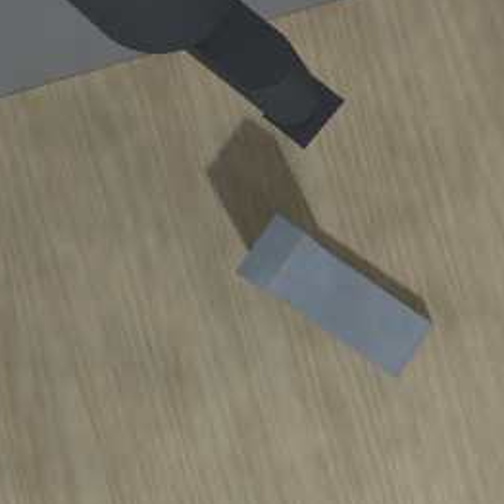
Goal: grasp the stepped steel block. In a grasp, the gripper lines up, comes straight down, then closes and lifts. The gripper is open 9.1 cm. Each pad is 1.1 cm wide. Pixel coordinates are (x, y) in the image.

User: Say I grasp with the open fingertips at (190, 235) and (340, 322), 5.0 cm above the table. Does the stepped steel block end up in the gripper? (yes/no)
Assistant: yes
